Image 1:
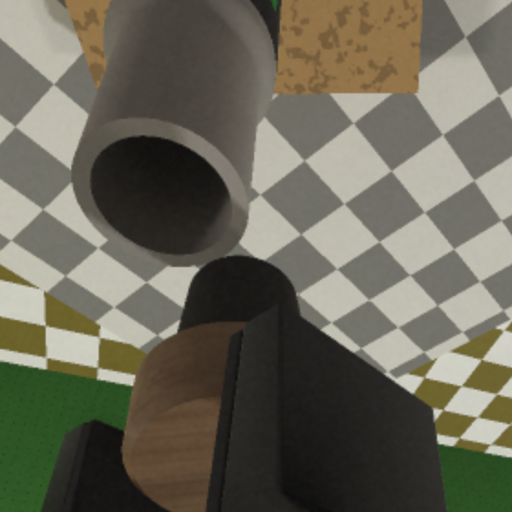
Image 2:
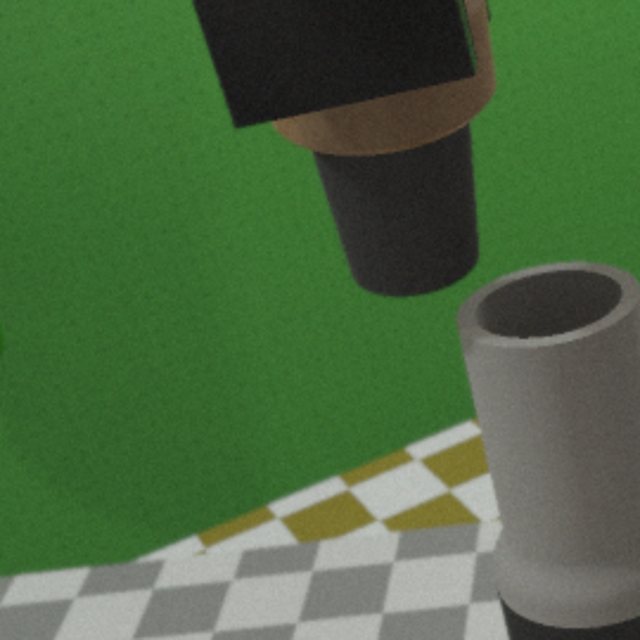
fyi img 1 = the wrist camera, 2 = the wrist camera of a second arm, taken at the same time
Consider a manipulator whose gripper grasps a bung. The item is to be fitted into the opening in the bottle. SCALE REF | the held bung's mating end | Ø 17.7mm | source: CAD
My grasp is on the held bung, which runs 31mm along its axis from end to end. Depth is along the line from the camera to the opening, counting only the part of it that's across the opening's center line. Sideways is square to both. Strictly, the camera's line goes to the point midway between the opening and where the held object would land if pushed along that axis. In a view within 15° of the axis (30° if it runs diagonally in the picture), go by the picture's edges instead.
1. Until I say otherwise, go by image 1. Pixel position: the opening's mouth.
(163, 200)
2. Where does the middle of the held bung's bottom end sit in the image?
(243, 302)
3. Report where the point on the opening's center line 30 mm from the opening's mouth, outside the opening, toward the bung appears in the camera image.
(127, 370)
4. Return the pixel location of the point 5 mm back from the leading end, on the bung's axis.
(243, 324)
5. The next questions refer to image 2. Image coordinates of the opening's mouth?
(548, 302)
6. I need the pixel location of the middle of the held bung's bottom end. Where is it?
(415, 261)
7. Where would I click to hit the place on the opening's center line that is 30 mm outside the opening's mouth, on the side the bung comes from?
(503, 50)
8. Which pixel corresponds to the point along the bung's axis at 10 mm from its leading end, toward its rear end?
(400, 184)
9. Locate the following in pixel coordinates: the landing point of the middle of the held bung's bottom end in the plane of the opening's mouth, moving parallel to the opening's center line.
(429, 320)
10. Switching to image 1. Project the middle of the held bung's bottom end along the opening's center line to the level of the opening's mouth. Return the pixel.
(247, 266)
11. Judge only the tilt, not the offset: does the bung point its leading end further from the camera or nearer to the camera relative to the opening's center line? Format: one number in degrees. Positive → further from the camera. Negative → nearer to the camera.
8
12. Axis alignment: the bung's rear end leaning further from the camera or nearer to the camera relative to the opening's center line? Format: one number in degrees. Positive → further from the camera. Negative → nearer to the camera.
-8
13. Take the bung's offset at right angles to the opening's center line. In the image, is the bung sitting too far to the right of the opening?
Yes
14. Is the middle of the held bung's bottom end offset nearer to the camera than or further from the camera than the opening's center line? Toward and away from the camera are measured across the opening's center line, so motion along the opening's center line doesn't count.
further
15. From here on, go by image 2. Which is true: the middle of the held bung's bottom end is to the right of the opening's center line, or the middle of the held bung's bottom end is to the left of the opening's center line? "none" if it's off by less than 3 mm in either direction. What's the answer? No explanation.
left
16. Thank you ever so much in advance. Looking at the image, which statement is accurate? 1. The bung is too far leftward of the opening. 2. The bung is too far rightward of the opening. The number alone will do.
1
